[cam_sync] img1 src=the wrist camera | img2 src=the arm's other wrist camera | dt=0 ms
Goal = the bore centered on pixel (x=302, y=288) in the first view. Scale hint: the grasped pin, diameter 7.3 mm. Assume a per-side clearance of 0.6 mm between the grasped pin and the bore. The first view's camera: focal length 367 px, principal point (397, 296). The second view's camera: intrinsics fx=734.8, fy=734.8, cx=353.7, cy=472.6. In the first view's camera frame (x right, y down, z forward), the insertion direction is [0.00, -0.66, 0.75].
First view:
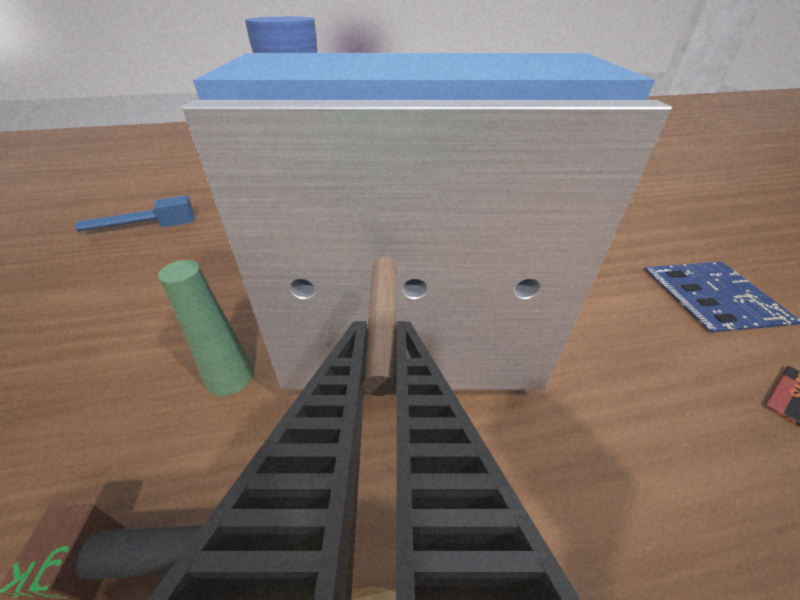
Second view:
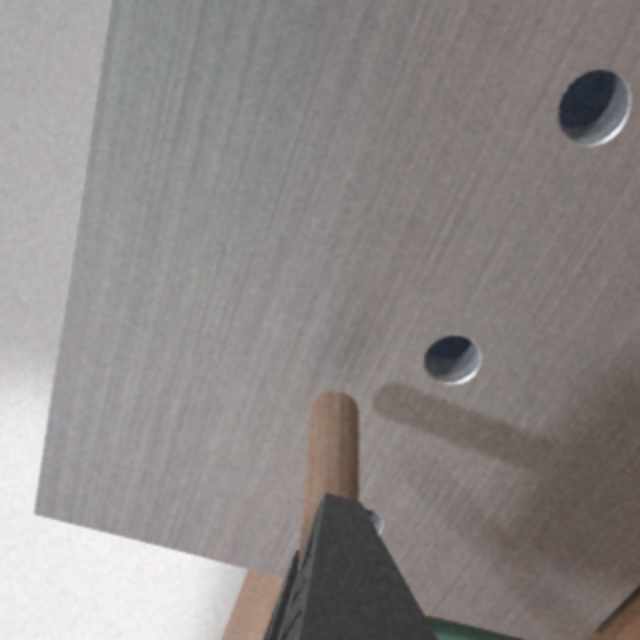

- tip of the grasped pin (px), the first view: (384, 266)
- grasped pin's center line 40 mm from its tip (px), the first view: (380, 374)
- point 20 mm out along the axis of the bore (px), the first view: (289, 330)
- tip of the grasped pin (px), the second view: (334, 411)
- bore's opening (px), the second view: (359, 525)
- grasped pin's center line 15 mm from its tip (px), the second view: (332, 476)
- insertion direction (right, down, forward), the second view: [0.00, -0.66, 0.75]
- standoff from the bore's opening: 8.6 mm
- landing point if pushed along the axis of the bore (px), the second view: (335, 379)
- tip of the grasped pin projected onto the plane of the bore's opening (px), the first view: (385, 251)

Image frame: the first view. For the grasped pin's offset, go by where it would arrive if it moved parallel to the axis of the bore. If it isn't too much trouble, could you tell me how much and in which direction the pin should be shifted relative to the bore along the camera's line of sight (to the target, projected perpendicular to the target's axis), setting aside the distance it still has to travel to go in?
22.5 mm away from the camera

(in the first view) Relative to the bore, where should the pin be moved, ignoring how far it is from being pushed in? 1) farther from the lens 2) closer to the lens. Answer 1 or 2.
1

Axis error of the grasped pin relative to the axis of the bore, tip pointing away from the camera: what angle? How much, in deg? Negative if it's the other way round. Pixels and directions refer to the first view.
0

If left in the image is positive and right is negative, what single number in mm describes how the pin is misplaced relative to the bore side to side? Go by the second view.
+4.4 mm
